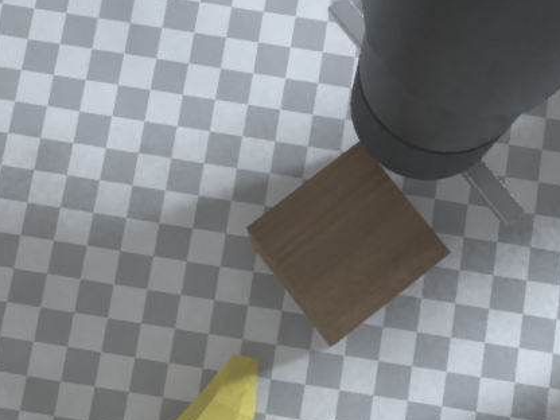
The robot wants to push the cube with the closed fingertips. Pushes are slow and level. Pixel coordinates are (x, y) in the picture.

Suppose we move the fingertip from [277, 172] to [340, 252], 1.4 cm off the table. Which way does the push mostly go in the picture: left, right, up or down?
down

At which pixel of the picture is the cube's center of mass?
[344, 249]

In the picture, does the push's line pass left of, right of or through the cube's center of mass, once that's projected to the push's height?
Through it

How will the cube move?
It slides along with almost no turn.
